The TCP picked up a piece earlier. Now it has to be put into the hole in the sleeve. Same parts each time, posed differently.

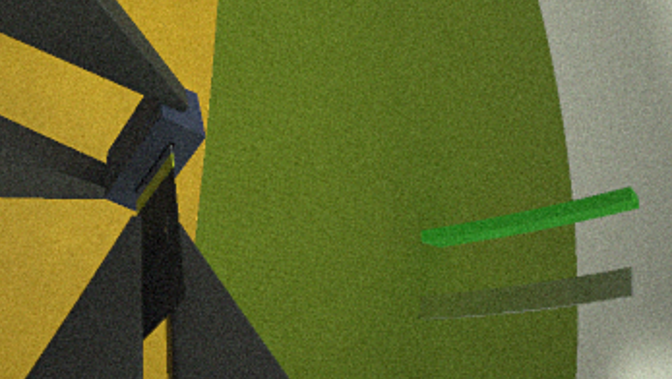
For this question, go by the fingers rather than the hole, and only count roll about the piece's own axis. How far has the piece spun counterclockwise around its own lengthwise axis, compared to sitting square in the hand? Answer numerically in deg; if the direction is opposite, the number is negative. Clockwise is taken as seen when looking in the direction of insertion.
-28

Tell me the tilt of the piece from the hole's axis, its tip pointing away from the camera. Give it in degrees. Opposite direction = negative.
0

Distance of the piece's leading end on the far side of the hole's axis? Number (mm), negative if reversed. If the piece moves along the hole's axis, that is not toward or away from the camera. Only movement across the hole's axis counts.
-0.1

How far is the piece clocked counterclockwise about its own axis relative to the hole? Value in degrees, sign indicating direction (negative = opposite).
0

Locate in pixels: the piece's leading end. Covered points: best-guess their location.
(153, 169)

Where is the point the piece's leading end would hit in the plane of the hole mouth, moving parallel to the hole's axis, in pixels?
(153, 169)

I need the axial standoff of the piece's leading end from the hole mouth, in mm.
0.2 mm

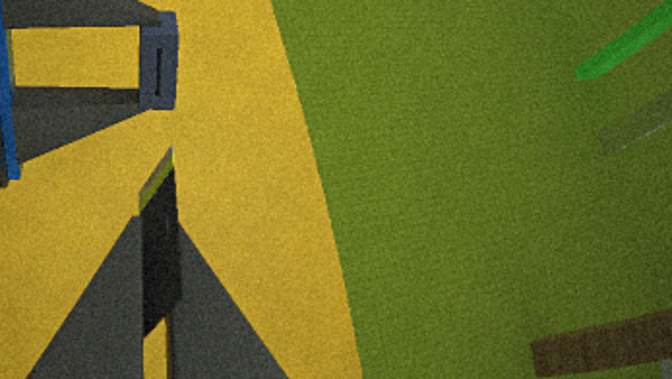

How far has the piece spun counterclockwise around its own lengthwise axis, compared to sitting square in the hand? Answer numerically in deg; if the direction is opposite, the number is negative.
-27

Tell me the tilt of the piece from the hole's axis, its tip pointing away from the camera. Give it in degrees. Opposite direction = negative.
0

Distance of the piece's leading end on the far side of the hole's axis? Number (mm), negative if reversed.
-4.2

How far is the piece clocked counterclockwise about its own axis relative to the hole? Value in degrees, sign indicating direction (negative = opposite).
-27

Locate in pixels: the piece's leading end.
(155, 169)

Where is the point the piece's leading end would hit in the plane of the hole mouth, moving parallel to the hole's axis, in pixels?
(150, 63)

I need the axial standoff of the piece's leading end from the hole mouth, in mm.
65.7 mm

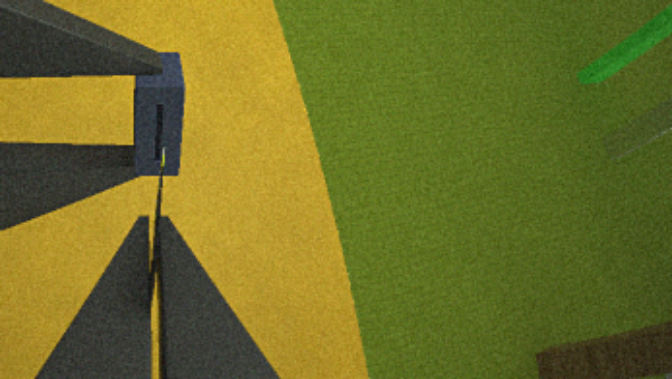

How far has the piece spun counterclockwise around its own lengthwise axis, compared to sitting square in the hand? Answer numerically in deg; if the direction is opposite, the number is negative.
-4

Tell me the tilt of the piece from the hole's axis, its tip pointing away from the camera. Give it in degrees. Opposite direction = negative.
6

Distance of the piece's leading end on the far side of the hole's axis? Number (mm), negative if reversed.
3.5

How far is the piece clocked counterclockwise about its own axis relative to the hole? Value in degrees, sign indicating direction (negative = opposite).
-4

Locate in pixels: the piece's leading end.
(160, 176)

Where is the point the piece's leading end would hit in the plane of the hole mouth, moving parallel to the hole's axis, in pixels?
(158, 143)

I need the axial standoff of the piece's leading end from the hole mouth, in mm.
16.6 mm

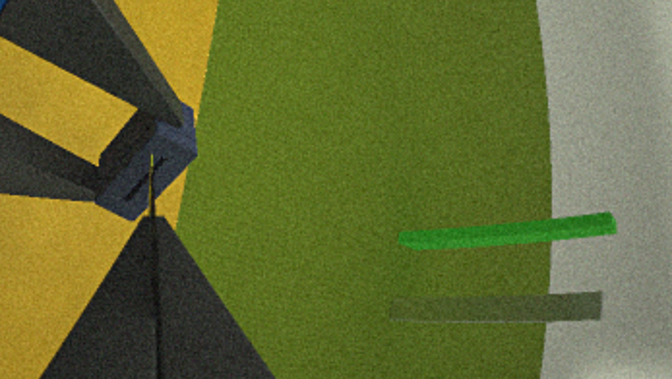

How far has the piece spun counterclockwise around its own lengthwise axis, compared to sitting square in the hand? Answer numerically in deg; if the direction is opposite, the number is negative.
0

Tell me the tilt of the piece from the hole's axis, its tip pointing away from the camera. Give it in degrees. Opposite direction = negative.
10

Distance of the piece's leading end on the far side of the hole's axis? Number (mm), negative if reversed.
-2.6

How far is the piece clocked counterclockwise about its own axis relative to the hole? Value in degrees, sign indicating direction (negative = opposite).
33

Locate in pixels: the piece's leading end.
(150, 177)

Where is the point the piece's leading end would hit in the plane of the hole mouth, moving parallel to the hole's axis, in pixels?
(150, 173)

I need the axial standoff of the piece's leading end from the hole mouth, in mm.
1.8 mm

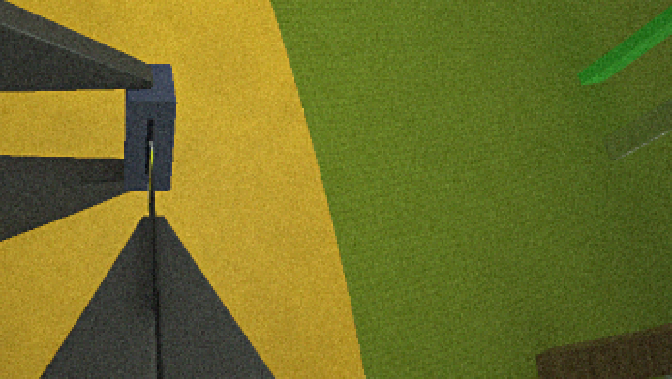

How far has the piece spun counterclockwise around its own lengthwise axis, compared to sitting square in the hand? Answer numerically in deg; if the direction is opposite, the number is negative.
0

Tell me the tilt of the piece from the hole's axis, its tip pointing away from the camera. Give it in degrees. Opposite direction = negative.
0

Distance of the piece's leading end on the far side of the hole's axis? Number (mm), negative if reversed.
0.0

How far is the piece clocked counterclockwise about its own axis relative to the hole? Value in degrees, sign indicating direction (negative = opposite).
0

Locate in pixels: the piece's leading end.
(150, 169)

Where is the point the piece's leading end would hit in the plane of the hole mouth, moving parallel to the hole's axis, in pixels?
(149, 148)

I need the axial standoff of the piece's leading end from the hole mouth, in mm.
10.0 mm

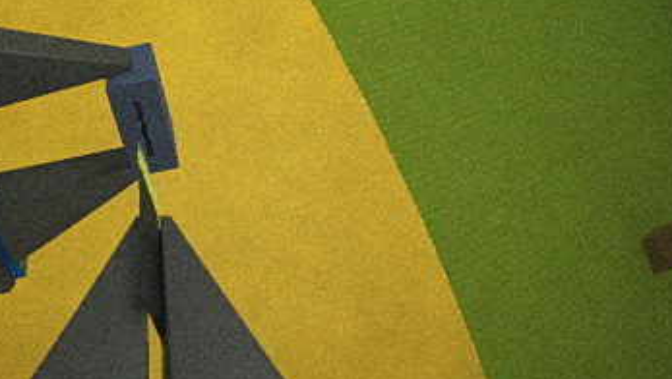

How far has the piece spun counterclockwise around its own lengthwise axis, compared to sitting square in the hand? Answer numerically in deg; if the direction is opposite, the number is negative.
17

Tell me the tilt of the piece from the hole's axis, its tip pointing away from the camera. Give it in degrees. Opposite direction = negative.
1

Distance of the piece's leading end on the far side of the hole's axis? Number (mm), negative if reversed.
4.9

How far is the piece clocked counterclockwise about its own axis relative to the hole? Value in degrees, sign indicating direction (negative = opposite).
2

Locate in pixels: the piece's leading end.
(147, 169)

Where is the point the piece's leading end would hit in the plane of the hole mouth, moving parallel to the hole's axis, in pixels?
(145, 144)

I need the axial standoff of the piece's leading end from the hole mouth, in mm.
12.0 mm

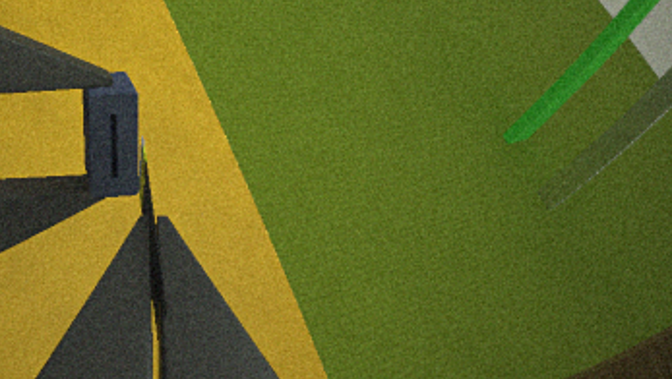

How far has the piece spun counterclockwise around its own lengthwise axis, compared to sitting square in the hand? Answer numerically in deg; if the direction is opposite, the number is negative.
-1

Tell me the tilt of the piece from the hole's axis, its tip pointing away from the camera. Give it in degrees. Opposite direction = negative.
-17

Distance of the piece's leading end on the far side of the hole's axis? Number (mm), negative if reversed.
2.2

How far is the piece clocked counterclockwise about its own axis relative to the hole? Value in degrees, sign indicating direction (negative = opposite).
0

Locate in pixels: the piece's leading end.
(140, 162)

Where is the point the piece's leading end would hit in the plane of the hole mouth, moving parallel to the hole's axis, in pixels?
(134, 147)

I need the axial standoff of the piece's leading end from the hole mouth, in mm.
11.0 mm

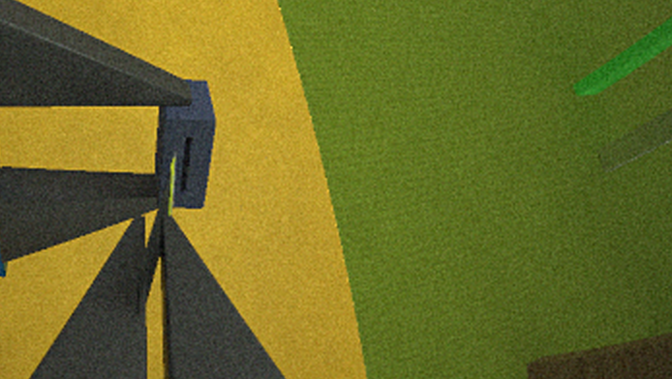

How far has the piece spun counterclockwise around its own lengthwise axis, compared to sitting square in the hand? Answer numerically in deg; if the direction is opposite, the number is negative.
-1

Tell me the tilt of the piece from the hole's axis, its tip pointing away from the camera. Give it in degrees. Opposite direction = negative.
11

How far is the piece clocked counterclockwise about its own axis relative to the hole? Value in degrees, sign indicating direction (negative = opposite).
1

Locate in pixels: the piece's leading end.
(173, 181)

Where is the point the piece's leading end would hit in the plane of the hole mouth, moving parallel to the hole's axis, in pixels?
(172, 167)

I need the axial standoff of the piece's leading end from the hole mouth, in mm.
6.4 mm
